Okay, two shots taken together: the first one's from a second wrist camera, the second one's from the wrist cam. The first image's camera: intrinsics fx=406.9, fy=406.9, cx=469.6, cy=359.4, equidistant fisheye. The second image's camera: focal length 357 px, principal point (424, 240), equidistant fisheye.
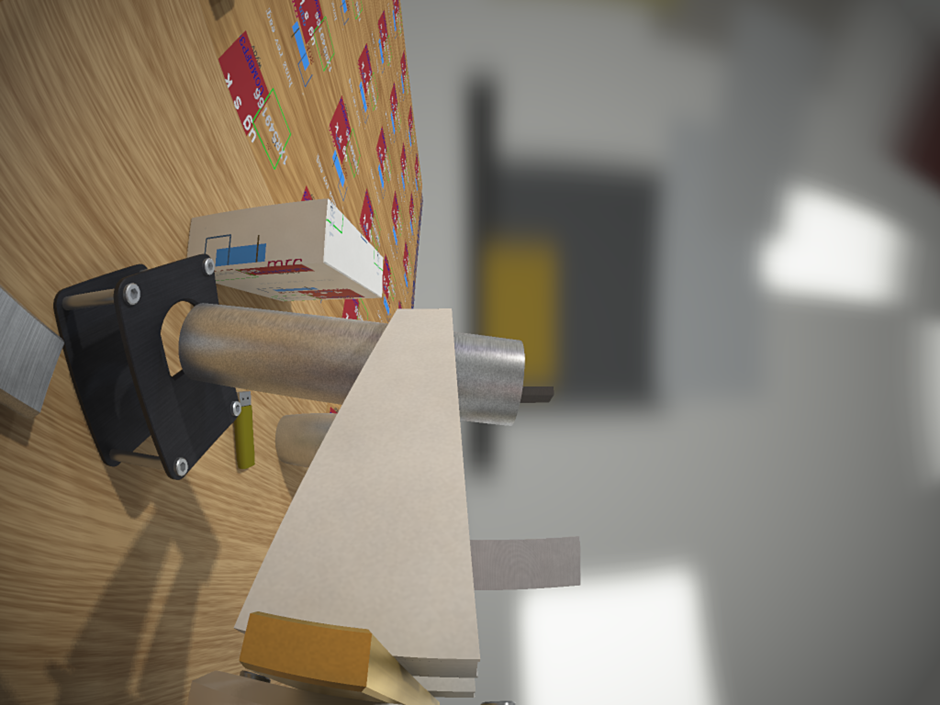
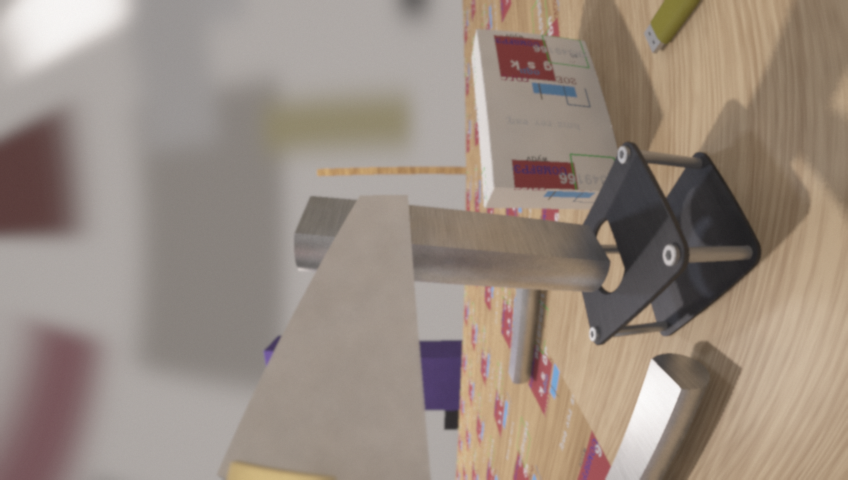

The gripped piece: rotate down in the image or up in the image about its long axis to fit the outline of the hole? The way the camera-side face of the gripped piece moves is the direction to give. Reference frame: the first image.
up

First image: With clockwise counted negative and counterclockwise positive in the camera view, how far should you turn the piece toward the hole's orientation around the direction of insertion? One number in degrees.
-16°

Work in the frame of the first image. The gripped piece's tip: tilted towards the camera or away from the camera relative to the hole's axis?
towards

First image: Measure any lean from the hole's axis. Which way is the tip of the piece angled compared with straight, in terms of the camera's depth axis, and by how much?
Toward the camera, 3°

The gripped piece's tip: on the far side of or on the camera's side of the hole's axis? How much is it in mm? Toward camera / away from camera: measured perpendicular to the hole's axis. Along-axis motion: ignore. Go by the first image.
1 mm to the camera's side

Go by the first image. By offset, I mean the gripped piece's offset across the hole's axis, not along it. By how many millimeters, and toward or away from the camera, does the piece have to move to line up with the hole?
1 mm away from the camera.

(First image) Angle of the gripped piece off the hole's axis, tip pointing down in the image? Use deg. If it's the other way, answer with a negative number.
-7

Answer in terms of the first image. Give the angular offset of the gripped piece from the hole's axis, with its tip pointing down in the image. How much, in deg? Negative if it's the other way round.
-7
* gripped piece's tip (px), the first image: (200, 342)
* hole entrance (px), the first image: (188, 341)
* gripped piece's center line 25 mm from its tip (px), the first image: (257, 350)
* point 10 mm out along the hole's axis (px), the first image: (207, 341)
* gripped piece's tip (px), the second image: (591, 257)
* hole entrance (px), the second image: (605, 255)
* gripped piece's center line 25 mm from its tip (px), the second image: (538, 252)
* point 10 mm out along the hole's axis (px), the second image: (585, 256)
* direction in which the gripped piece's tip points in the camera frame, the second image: [0.99, 0.09, 0.11]
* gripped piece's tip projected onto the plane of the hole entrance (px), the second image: (605, 257)
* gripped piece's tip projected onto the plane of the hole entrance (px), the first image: (187, 342)

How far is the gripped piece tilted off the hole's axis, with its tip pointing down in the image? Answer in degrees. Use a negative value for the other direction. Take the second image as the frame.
5

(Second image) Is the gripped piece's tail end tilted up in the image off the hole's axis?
yes
